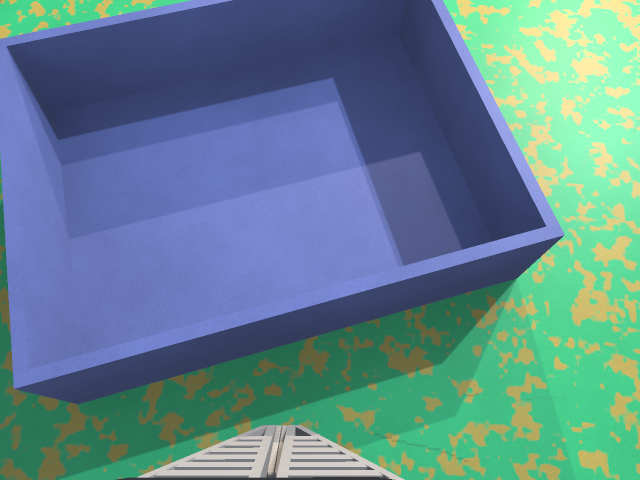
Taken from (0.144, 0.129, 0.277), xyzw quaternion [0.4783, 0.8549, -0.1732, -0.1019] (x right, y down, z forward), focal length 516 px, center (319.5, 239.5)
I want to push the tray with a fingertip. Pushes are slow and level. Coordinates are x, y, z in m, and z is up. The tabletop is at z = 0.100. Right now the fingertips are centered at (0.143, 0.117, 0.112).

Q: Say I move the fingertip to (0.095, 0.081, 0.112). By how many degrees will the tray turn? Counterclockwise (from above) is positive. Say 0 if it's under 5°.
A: 0
